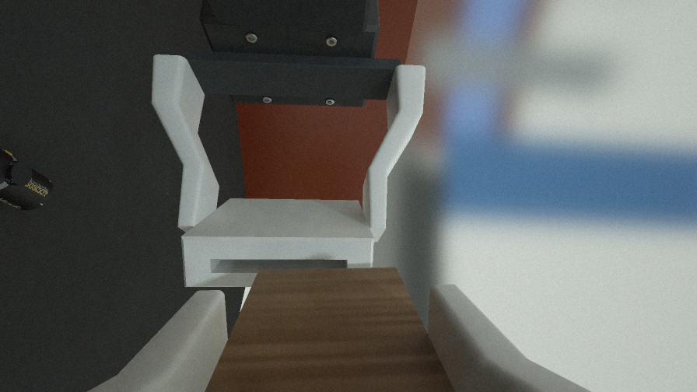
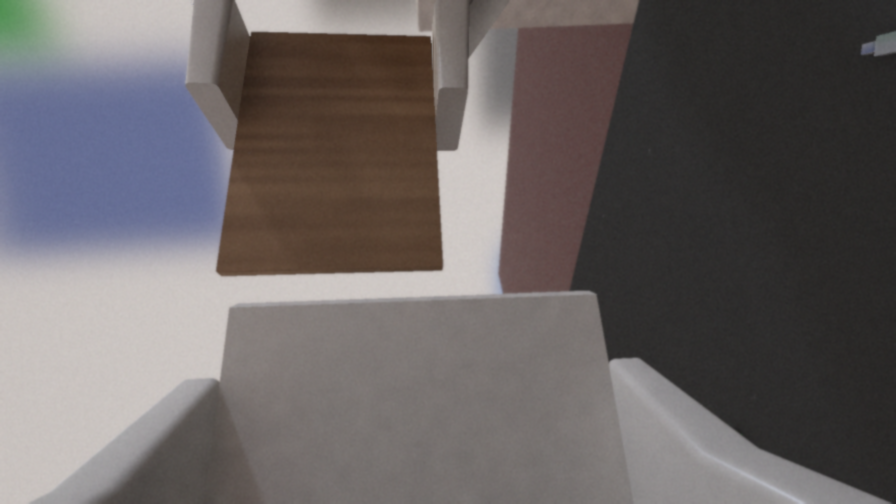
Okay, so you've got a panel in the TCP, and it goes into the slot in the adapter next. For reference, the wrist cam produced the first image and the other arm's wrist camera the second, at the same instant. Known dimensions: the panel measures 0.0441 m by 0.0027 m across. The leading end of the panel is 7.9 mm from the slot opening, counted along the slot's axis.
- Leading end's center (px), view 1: [328, 272]
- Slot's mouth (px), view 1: [279, 266]
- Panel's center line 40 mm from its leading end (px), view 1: [329, 354]
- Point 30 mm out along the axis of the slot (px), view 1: [264, 312]
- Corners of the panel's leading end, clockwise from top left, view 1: [258, 270], [395, 266], [395, 274], [259, 278]
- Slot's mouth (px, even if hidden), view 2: [417, 309]
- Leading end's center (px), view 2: [333, 271]
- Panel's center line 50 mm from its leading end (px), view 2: [341, 76]
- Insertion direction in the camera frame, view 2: [0.05, 0.93, -0.36]
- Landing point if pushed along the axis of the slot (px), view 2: [331, 310]
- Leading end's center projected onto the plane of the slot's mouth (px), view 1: [328, 262]

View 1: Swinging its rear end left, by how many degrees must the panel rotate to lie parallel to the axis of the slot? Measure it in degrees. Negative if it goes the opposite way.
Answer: +0.3

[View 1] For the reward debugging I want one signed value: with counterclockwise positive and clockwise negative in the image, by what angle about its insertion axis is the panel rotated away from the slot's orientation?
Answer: 1.5°

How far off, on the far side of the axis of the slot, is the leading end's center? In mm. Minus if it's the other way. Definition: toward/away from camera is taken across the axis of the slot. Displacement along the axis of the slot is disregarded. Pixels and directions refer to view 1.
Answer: -3.7

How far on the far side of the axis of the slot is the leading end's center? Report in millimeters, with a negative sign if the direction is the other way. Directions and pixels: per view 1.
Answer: -3.7

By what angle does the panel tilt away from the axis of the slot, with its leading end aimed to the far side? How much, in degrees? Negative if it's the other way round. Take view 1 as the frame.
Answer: -0.7

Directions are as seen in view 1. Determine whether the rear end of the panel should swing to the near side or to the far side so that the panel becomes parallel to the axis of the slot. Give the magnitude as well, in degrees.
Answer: Near side, 0.7 degrees
